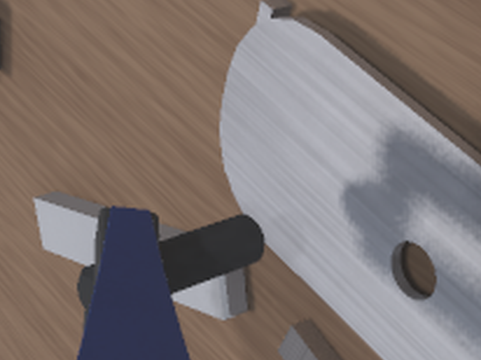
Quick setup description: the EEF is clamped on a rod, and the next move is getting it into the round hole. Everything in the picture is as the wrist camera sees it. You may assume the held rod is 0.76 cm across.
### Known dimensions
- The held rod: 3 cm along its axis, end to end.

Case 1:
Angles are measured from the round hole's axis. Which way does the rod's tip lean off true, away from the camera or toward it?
Away
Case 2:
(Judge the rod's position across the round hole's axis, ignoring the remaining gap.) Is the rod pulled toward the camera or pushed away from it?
pushed
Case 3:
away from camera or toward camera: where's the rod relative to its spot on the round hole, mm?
away from camera, 11 mm
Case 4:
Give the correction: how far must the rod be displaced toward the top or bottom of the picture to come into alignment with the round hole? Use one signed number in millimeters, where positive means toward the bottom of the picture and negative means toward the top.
+14 mm
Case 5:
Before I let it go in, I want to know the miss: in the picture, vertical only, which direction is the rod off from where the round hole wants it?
Up
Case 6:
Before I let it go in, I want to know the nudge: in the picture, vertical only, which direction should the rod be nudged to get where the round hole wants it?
Down
